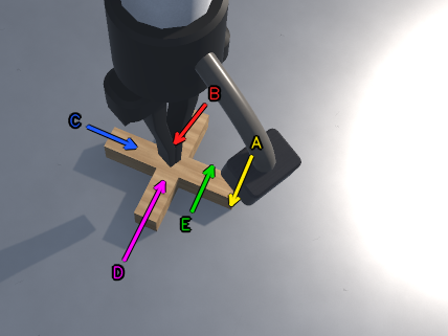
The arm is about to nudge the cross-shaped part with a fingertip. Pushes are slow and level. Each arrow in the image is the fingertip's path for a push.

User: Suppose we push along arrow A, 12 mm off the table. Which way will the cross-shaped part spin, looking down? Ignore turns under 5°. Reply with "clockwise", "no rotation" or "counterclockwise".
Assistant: clockwise
